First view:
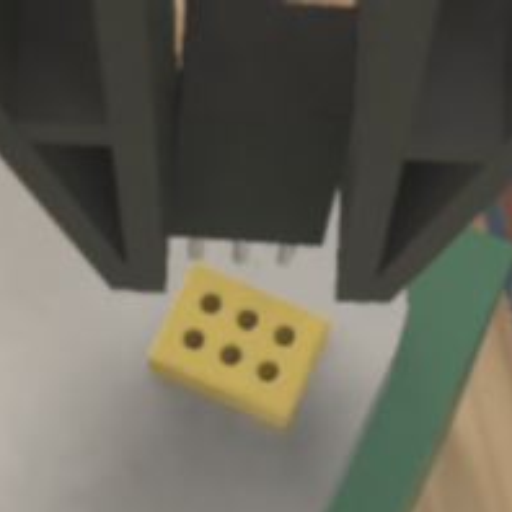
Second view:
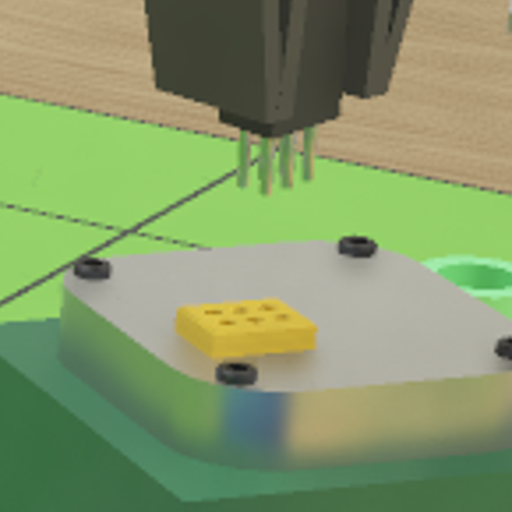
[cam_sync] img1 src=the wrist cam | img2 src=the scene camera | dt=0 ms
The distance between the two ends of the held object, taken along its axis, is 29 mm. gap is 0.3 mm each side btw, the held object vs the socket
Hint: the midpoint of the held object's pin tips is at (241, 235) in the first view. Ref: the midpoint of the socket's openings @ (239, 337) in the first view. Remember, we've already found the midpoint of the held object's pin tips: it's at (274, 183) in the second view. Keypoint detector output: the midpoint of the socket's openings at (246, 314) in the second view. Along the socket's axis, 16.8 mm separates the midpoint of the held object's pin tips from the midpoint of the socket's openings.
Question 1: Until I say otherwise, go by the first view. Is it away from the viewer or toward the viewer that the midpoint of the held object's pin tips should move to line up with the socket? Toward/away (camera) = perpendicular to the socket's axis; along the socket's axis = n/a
Toward
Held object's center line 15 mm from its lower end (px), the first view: (255, 149)
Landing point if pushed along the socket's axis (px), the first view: (238, 311)
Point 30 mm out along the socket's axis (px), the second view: (267, 70)
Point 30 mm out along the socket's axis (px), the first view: (244, 193)
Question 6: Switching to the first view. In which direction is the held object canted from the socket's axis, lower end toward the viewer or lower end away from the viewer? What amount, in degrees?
1.0° toward
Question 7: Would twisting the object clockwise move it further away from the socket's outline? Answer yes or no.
No
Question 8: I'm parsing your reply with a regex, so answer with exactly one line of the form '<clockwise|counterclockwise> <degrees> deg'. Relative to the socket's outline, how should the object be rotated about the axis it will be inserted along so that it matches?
clockwise 21.6 deg
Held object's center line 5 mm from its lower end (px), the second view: (277, 142)
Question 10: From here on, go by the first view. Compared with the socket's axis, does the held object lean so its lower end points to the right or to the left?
Left
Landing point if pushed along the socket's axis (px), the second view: (262, 319)
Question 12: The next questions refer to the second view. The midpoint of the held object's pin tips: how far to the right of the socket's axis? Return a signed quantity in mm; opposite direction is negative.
2
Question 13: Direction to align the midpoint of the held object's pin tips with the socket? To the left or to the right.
Left
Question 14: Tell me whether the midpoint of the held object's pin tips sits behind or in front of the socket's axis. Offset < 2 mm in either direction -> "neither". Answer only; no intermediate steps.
neither
